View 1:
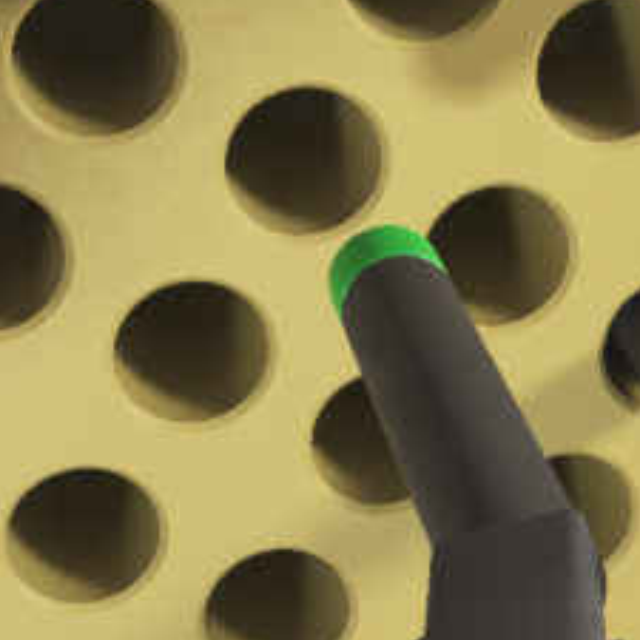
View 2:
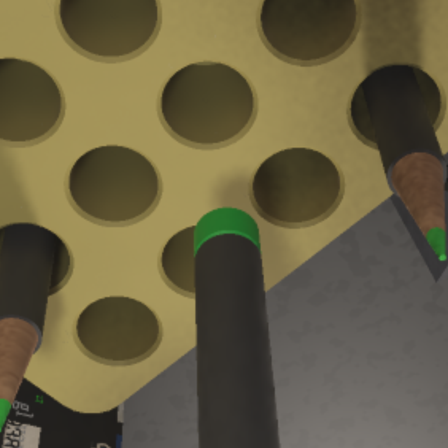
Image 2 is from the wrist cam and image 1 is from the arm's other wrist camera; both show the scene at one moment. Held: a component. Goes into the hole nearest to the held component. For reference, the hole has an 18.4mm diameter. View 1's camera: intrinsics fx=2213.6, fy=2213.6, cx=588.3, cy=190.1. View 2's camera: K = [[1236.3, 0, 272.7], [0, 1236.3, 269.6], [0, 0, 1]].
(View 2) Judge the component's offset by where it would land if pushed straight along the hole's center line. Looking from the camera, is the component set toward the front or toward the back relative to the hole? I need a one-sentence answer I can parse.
It is set toward the back.
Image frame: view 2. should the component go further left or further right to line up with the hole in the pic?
further left
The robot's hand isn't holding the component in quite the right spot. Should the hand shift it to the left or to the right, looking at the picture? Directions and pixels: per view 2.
It should shift it to the left.
